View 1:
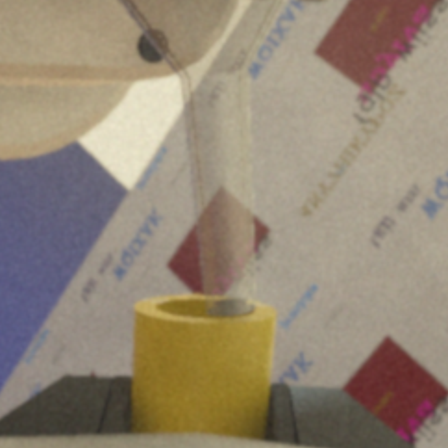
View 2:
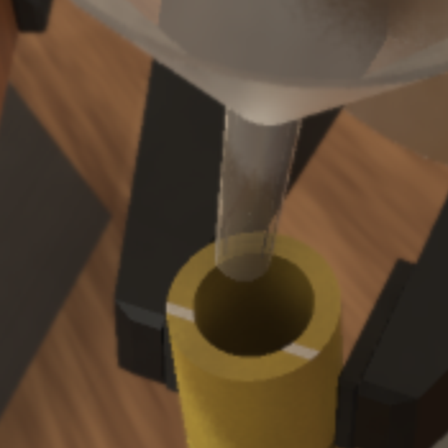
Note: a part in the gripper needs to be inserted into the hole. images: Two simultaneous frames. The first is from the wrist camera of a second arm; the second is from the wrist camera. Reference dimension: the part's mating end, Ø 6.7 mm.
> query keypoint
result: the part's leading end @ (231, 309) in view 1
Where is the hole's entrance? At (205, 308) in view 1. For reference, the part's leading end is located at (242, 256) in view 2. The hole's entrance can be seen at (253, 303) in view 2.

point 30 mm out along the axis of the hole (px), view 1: (222, 12)
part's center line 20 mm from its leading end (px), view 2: (263, 122)
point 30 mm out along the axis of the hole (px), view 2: (232, 91)
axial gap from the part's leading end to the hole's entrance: 1 mm
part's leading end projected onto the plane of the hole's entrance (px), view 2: (243, 261)
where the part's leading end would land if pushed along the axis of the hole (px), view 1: (230, 316)
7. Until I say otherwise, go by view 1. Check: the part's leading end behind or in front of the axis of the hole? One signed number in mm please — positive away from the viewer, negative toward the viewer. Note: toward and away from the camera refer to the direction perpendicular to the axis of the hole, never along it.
-4
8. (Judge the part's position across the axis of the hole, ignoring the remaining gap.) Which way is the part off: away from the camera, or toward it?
toward
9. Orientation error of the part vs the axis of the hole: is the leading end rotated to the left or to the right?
right
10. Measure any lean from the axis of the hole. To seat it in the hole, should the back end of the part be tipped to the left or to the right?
right
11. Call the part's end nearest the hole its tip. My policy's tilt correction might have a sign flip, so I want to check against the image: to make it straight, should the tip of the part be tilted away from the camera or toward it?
The tip should be tilted toward the camera.
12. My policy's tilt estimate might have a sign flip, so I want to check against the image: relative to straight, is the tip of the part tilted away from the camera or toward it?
The tip is tilted away from the camera.
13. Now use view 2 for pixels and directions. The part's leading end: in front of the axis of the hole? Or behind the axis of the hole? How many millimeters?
behind, 5 mm
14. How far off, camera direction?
5 mm too far from the camera.
